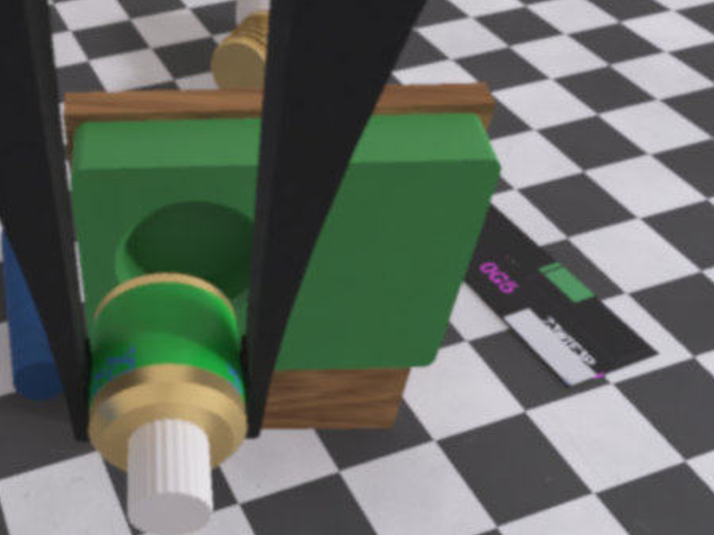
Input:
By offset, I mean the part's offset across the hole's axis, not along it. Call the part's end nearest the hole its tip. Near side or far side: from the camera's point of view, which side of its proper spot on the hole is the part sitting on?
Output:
Near side

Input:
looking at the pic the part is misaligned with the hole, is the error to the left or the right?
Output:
to the left
